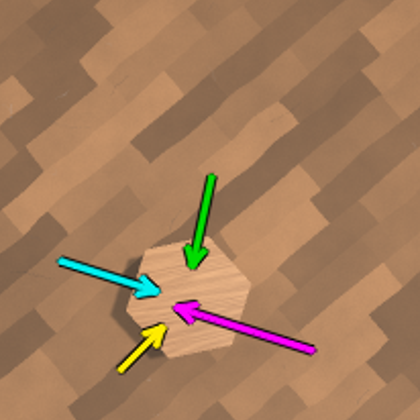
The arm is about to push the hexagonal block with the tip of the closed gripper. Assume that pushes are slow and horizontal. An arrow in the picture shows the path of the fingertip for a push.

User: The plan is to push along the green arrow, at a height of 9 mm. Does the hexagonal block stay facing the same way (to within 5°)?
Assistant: Yes
